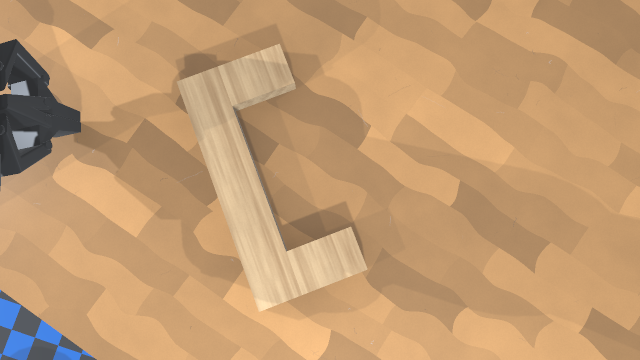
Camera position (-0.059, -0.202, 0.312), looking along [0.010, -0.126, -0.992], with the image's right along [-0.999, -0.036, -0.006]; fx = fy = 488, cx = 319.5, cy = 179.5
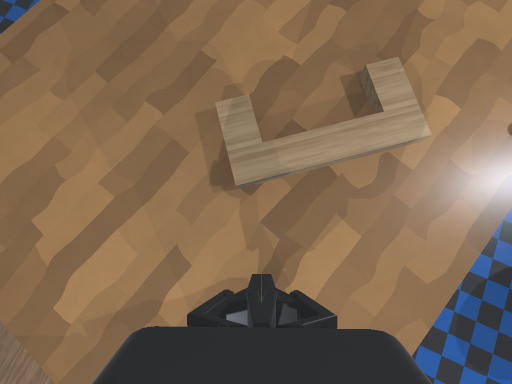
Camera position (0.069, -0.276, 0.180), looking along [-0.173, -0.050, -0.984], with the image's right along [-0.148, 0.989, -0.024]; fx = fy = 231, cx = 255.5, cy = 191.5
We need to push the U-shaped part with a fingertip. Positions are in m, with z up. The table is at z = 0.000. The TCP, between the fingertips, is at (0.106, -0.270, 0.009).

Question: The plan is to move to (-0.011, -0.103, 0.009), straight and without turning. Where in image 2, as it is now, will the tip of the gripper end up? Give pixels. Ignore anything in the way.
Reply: (504, 161)

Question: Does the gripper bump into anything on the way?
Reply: No

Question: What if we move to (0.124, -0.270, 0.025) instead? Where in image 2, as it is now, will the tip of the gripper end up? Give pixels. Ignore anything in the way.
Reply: (257, 323)

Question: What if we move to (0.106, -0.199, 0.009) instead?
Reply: (365, 304)
